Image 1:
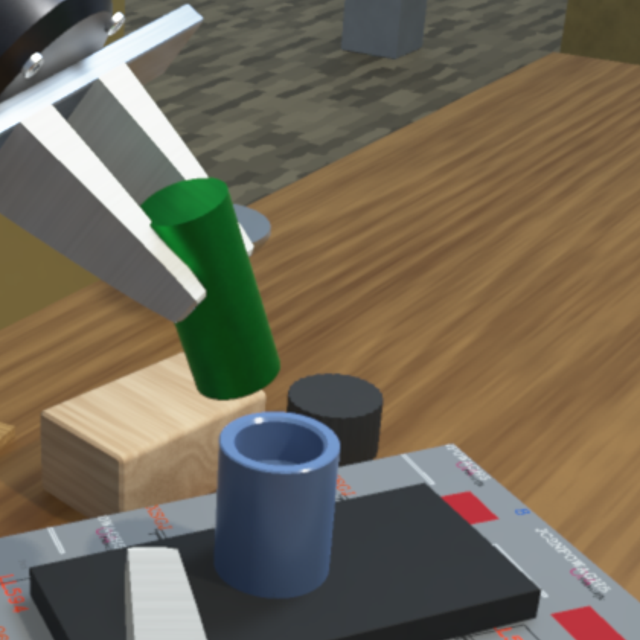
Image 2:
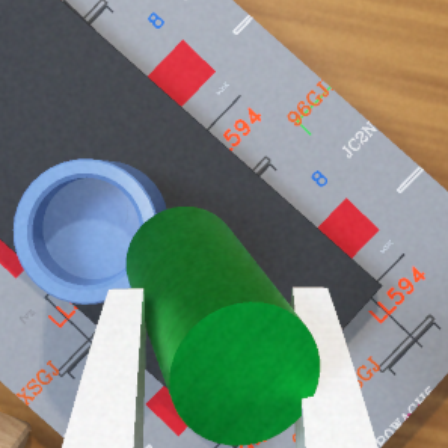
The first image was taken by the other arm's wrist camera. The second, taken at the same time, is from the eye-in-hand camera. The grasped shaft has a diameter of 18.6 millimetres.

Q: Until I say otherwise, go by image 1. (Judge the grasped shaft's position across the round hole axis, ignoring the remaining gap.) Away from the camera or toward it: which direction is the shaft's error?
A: Toward the camera.

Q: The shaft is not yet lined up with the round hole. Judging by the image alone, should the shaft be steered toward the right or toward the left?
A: Toward the right

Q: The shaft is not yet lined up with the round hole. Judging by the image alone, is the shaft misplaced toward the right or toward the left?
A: Toward the left

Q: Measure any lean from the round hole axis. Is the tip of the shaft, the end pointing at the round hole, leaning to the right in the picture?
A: Yes

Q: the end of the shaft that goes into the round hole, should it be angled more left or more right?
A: left

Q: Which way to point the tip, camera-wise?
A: Toward the camera.

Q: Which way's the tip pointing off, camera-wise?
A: Away from the camera.
